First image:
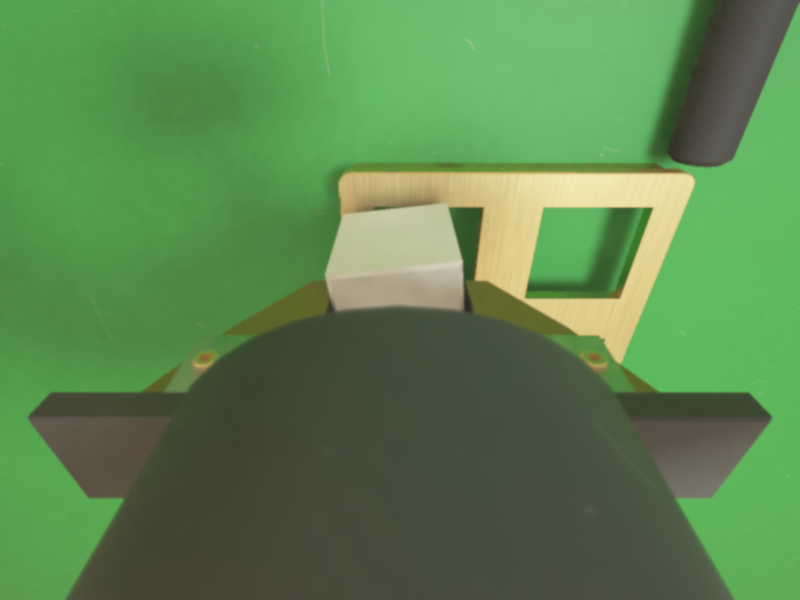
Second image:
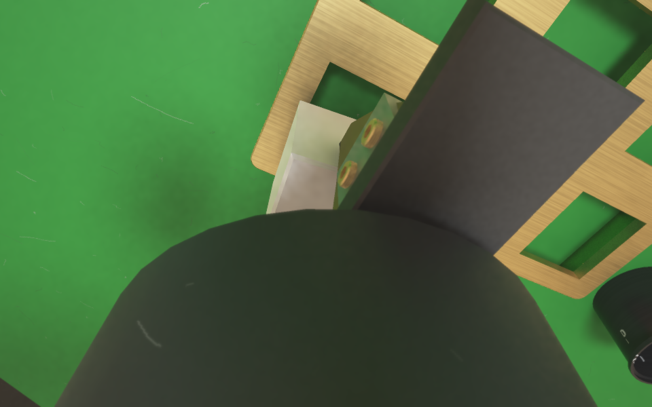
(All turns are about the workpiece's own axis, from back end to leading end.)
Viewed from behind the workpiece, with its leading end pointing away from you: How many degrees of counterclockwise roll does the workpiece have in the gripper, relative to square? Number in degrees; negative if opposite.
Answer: 7
